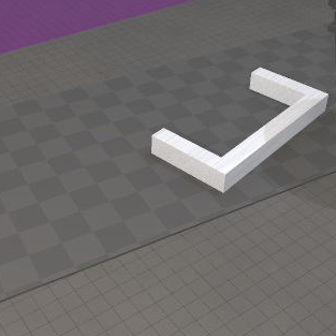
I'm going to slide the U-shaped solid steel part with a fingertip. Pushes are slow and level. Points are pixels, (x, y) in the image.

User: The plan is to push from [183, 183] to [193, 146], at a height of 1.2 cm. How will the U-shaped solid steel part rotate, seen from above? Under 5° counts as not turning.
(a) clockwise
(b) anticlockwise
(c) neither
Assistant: a
